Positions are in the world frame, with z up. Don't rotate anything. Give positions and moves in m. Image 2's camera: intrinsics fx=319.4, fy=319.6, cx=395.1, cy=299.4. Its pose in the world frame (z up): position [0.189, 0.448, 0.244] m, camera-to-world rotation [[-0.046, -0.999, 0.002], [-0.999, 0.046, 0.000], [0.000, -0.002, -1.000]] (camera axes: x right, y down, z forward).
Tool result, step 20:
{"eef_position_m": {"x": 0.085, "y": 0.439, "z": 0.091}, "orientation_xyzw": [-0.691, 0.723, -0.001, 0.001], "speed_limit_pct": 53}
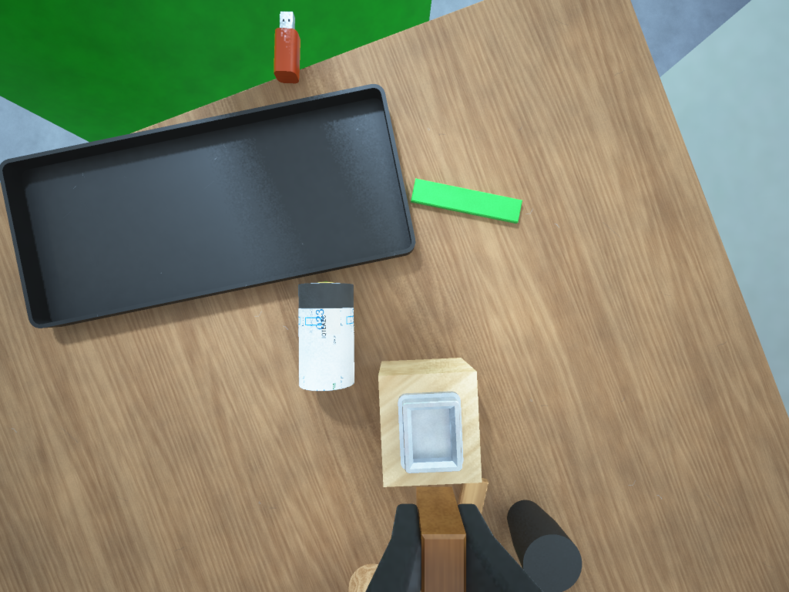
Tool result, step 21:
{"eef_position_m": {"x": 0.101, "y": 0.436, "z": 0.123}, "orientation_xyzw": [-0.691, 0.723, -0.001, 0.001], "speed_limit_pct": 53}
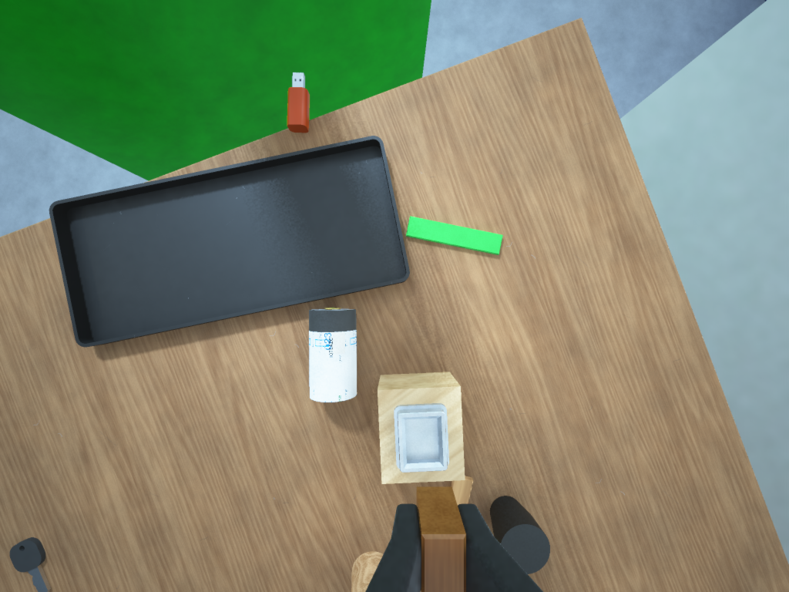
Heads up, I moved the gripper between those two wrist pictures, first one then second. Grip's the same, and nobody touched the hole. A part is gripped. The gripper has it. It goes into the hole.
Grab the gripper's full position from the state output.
{"x": 0.101, "y": 0.436, "z": 0.123}
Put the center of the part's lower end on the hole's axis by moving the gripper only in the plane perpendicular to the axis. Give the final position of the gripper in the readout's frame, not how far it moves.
{"x": 0.102, "y": 0.435, "z": 0.123}
